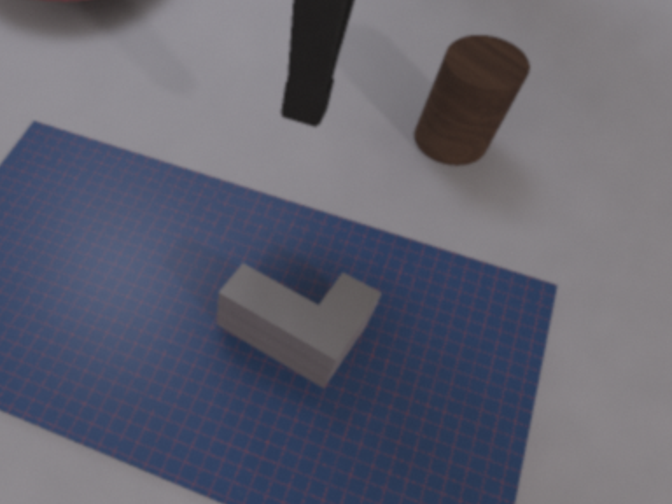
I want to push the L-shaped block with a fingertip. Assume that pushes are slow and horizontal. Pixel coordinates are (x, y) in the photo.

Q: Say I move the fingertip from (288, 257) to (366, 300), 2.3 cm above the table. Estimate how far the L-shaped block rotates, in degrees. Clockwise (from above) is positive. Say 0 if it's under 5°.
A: 37
